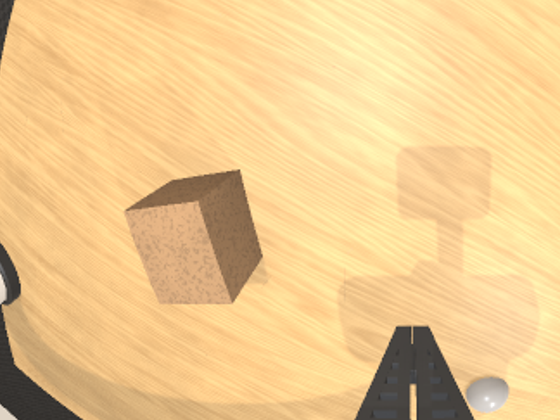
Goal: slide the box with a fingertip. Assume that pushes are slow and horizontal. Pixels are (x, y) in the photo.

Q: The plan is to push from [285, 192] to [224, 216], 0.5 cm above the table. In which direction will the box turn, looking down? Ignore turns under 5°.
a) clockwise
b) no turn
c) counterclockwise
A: b
